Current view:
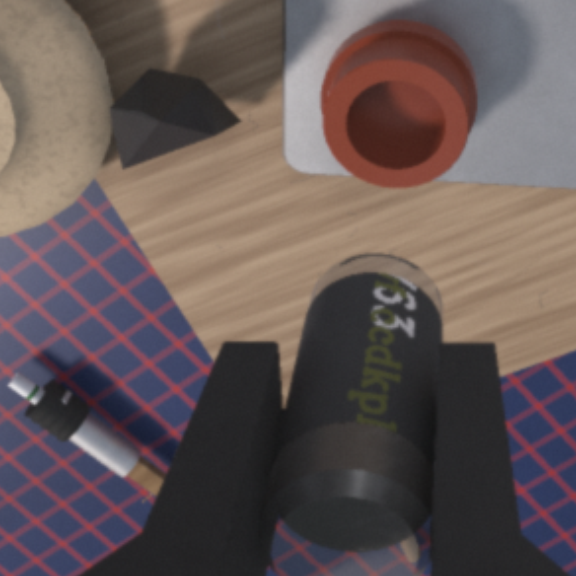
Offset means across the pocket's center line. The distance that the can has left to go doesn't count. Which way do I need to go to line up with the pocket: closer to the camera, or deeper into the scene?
Deeper into the scene.
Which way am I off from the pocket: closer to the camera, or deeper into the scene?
Closer to the camera.
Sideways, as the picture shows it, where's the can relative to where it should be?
Too far right
